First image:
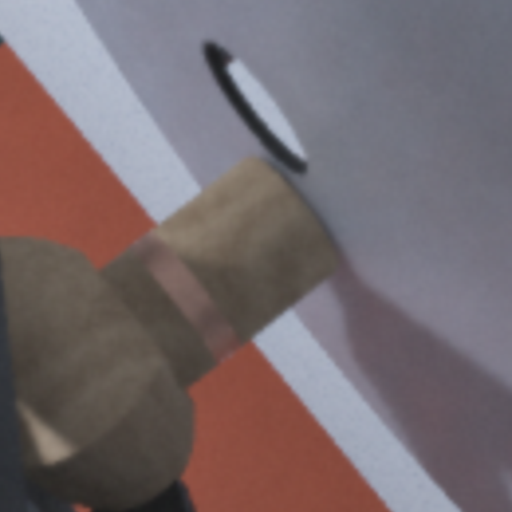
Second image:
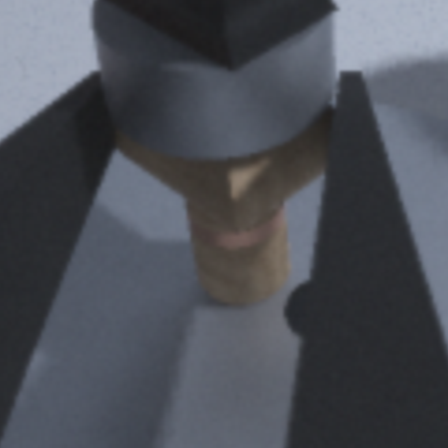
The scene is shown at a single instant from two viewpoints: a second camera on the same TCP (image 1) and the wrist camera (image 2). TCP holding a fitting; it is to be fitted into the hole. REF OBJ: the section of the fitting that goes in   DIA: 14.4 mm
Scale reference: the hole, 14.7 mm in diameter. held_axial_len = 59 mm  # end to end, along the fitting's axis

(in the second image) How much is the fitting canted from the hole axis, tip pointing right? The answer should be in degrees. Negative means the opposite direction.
0
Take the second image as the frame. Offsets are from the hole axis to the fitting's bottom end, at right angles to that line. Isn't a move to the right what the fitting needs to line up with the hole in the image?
Yes
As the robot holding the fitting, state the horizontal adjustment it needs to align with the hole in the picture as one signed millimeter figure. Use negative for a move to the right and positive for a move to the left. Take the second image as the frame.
-12.9 mm
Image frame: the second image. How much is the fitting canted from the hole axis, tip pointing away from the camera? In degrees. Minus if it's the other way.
0
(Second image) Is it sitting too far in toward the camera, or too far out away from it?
Too far out away from it
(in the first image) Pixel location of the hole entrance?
(254, 108)
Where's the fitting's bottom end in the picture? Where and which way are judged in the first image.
(293, 211)
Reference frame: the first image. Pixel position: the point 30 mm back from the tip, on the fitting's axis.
(48, 400)
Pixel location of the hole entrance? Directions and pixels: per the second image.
(333, 309)
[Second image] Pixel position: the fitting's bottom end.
(243, 271)
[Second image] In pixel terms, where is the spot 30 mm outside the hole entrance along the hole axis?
(326, 154)
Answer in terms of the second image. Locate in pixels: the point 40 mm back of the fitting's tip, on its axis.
(217, 56)
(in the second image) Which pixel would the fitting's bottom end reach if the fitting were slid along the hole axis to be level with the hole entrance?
(244, 273)
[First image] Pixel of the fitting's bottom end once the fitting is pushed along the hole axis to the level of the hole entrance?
(297, 208)
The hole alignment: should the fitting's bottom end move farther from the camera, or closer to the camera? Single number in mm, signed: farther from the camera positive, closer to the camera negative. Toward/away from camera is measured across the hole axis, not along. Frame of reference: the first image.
-12.3
